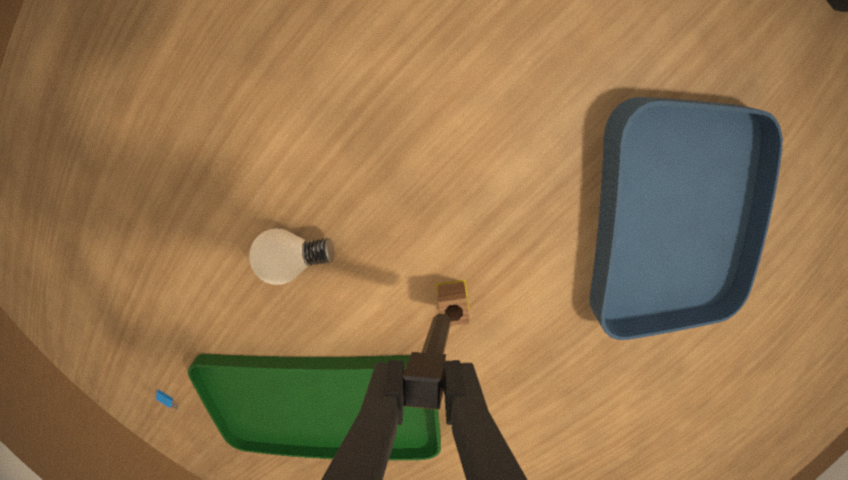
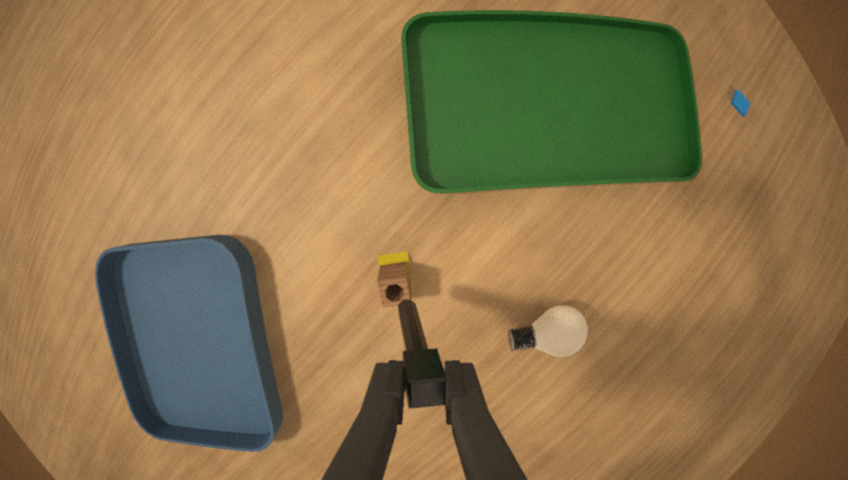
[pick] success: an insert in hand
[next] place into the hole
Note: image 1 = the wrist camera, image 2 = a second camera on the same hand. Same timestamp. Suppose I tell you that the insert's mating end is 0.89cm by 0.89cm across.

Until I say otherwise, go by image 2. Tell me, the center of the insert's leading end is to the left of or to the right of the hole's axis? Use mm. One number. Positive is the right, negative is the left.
7
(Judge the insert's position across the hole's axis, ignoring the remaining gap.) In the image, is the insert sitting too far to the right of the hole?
Yes
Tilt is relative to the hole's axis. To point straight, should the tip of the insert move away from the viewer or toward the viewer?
away
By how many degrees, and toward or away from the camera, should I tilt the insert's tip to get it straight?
2 degrees, away from the camera.
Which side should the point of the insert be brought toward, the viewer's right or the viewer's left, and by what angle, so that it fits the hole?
The viewer's right, 7°
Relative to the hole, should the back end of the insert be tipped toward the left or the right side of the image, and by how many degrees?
Toward the left side, 7 degrees
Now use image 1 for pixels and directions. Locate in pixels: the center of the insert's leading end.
(441, 321)
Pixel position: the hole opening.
(453, 312)
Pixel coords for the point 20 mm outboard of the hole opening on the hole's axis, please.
(455, 330)
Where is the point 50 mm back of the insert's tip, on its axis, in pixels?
(427, 372)
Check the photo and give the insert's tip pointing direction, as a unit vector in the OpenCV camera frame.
[0.15, -0.20, 0.97]
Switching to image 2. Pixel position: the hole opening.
(394, 293)
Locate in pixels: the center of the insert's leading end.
(406, 307)
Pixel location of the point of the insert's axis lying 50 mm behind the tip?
(421, 369)
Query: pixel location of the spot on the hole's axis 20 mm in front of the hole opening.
(392, 310)
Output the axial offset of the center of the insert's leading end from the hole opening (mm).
14 mm
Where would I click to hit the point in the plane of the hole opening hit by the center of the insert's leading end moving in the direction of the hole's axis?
(407, 295)
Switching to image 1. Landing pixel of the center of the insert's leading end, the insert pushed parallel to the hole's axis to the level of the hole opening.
(441, 310)
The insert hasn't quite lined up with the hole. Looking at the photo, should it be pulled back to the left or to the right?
It should be pulled back to the right.
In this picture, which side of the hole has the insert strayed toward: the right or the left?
It has strayed toward the left.
